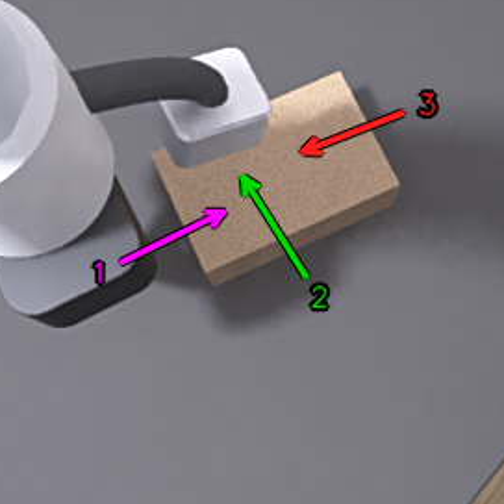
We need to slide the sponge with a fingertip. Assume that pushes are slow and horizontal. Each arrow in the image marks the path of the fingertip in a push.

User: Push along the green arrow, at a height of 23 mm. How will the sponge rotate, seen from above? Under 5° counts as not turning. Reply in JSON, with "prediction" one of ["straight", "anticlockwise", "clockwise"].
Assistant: {"prediction": "clockwise"}
